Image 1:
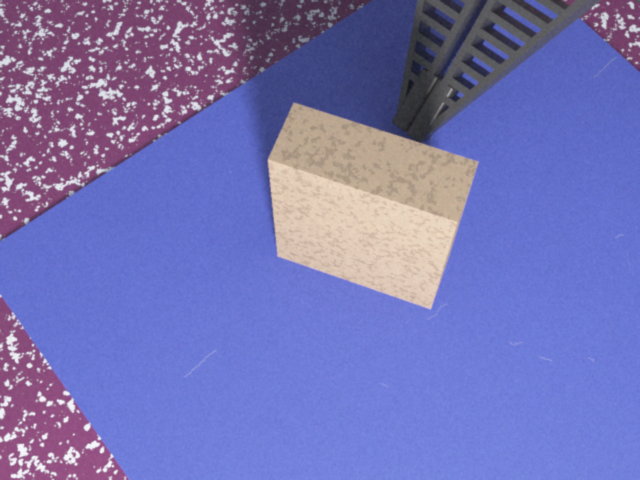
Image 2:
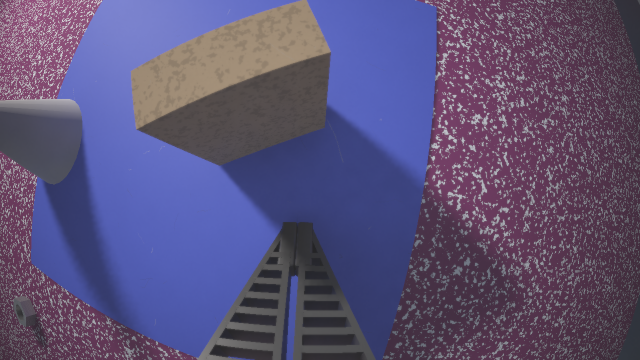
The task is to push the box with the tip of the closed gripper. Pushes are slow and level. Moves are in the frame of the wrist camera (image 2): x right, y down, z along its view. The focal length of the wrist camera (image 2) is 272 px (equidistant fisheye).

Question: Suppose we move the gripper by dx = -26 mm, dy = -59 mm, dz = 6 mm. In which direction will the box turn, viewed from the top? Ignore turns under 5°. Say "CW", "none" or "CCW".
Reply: CW

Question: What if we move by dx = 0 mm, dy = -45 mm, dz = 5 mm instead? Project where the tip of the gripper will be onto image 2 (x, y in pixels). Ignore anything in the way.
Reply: (298, 140)
